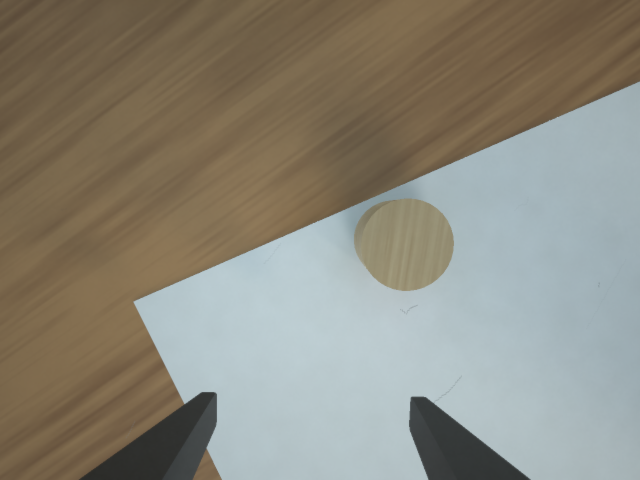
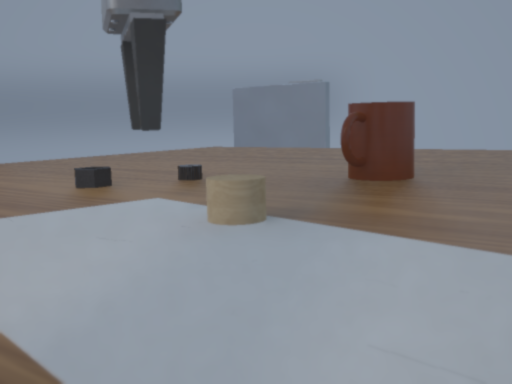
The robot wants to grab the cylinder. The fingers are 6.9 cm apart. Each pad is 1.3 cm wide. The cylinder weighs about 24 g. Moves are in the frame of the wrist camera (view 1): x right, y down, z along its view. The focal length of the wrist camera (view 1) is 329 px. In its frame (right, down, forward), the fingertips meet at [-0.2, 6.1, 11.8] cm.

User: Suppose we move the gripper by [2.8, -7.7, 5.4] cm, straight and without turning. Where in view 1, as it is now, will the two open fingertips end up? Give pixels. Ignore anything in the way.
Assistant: [302, 206] and [433, 210]

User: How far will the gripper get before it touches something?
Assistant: About 5.5 cm

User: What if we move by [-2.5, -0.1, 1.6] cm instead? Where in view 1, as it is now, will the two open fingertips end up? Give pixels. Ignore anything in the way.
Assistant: [169, 385] and [338, 389]

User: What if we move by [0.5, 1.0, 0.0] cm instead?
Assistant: [231, 436] and [424, 440]
